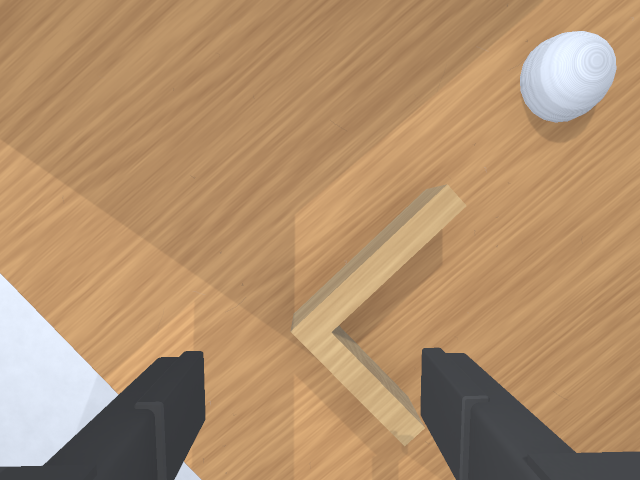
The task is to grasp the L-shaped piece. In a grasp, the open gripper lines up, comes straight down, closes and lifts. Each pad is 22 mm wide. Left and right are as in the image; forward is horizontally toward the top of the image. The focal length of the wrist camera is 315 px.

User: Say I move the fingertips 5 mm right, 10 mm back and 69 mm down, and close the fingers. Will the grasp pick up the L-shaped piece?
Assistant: Yes.
